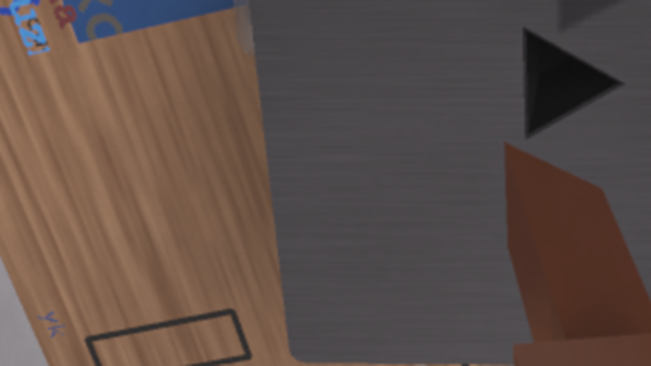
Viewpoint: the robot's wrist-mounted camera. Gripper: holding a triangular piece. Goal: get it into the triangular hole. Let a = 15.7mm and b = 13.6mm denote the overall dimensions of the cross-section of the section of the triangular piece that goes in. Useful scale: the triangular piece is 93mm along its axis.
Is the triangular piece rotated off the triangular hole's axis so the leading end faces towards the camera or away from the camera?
Away
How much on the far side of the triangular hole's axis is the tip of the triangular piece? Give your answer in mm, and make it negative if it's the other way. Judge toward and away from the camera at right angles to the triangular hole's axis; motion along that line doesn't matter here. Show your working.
Leading end at x=537, y=191, triangular hole at x=557, y=84
Gap along the axis ≈ 34.6 mm
Pushed straight in, it lands at x=550, y=108
Its miss has a component of 25.1 px away from the camera
Scale that way ≈ 6.14 px/mm
Offset = 25.1 / 6.14 = 4.1 mm
Answer: 4.1
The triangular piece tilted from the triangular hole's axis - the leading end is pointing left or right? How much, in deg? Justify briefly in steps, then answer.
Leading end at x=537, y=191
50 mm back along its center line: x=593, y=358
If it were straight, that would be at x=511, y=360
The difference has a component of 81.3 px right
At about 8.9 px/mm, that's 81.3 / 8.9 = 9.1 mm
Its back end leans asin(9.1 / 50) = 10° that way, so its leading end points left
Answer: Left, 10°
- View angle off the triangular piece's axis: 23°
